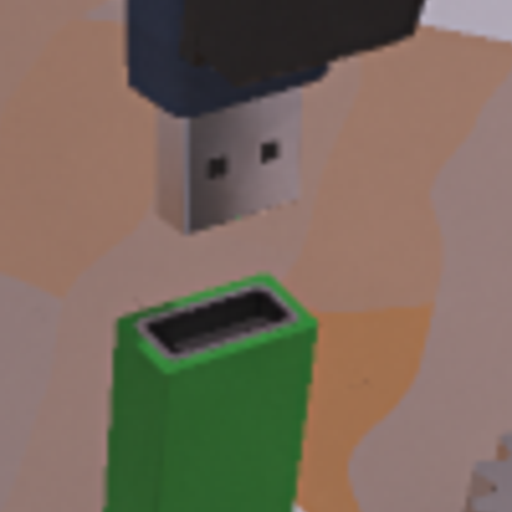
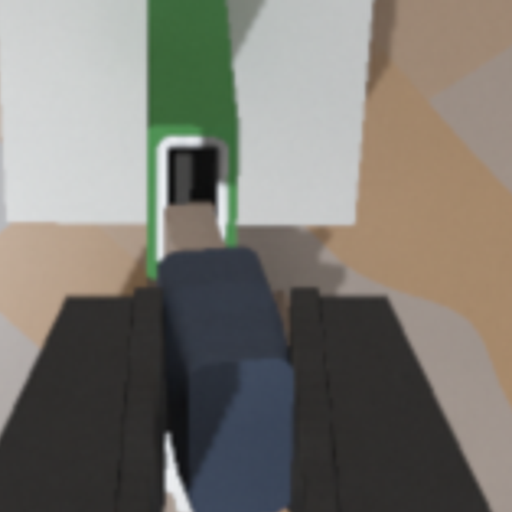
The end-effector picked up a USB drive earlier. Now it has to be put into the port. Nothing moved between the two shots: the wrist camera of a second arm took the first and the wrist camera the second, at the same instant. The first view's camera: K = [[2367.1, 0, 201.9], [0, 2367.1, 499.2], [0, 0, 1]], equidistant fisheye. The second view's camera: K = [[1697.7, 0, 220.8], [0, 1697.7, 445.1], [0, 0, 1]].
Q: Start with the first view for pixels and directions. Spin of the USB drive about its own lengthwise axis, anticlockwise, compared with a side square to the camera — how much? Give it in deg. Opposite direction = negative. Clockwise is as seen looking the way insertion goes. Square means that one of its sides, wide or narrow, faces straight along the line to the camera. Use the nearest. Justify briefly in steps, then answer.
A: Across its tip, its midline runs from (169, 227) to (286, 190)
Square to the camera, that would run from (158, 208) to (299, 209)
So it's rolled about 34° anticlockwise
So: 34
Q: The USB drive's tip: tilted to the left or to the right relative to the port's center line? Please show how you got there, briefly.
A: Tip at (228, 208)
10 mm back along its center line: (229, 103)
If it were straight, that would be at (238, 108)
The difference has a component of 9.9 px to the left
At about 12.09 px/mm, that's 9.9 / 12.09 = 0.8 mm
Its rear end leans asin(0.8 / 10) = 5° that way, so its tip points to the right
So: Right
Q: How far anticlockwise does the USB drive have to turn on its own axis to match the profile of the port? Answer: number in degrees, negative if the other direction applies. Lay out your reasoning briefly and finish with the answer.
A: Across its tip, its midline runs from (169, 227) to (286, 190)
Matched to the port, that would run from (168, 226) to (287, 191)
So it's rolled about 2° anticlockwise
So: -2
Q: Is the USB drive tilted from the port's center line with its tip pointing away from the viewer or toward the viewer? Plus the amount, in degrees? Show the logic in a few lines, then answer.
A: If it were straight, the USB drive would be seen about 56° from end-on
It's seen about 61° from end-on
Its rear end leans 61 - 56 = 5° away from the viewer, so its tip points toward the viewer
So: 5° toward
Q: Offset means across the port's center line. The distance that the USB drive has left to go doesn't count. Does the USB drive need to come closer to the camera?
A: No.
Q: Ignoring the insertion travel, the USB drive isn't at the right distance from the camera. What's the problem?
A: It's too close to the camera.
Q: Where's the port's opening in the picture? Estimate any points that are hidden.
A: (217, 321)
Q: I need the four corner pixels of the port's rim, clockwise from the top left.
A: (141, 324), (261, 287), (292, 318), (172, 356)
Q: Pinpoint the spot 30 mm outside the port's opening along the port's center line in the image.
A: (246, 26)
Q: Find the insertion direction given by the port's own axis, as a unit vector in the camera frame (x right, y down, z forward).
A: [-0.07, 0.75, 0.65]
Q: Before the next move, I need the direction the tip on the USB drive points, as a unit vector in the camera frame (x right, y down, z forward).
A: [0.00, 0.81, 0.58]
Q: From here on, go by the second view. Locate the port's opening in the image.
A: (192, 204)
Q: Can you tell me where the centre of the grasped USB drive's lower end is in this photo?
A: (188, 263)
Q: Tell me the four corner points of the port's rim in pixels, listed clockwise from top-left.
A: (166, 144), (220, 144), (216, 262), (165, 261)
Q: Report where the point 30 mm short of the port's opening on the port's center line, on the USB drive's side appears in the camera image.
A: (199, 370)
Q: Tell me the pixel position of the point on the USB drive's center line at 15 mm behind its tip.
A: (213, 347)
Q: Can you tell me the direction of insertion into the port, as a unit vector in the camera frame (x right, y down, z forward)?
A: [-0.03, -0.57, 0.82]
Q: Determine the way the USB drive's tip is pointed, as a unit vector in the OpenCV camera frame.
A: [-0.15, -0.56, 0.82]
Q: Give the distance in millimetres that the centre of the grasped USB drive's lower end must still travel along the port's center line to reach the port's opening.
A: 12.6 mm
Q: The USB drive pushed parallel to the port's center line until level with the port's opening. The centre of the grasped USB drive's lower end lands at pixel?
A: (185, 200)
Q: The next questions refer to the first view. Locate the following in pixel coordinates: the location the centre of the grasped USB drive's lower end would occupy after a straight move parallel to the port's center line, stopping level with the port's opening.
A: (217, 326)
